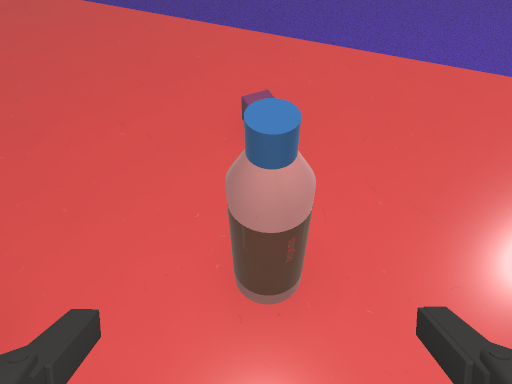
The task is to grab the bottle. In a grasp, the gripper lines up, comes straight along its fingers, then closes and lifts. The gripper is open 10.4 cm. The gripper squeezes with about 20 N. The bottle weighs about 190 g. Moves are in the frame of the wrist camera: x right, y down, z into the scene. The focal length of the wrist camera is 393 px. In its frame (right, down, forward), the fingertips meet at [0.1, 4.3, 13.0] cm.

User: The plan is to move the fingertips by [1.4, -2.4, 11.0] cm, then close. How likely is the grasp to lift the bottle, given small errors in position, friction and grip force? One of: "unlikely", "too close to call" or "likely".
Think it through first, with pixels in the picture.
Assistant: Open fingertips: [194, 223] and [364, 222]
Their height above the table: 8.1 cm
Way in: clear.
The fingers overlap it by 2.4 cm from their tips.
Width at the pads: 4.8 cm
Once gripped, the pads press on it about 20° from head-on.
Weight: about 190 g
Center of mass: [269, 224]
The pads can hold that.
Answer: likely
